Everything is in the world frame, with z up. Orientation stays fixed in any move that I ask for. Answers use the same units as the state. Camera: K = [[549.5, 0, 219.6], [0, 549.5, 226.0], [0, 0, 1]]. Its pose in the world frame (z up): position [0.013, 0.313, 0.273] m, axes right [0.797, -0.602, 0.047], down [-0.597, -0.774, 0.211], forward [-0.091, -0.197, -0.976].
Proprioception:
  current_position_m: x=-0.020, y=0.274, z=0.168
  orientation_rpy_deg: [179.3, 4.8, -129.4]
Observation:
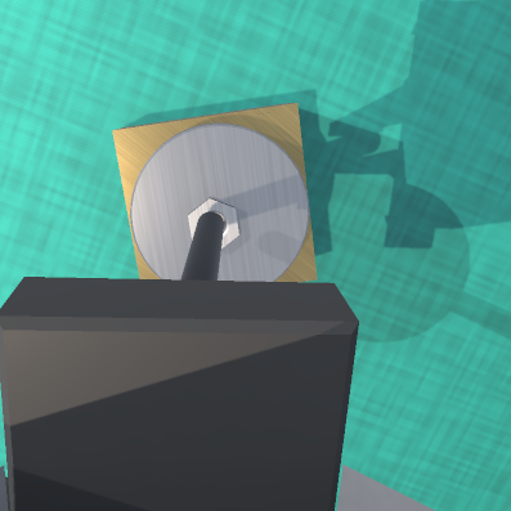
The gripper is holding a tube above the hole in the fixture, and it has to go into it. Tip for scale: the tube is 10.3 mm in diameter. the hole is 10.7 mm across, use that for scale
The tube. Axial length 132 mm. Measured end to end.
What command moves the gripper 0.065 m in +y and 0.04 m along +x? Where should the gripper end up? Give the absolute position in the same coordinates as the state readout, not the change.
x=0.020, y=0.339, z=0.168
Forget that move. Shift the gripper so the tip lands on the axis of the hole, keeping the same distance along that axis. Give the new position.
x=-0.020, y=0.271, z=0.168
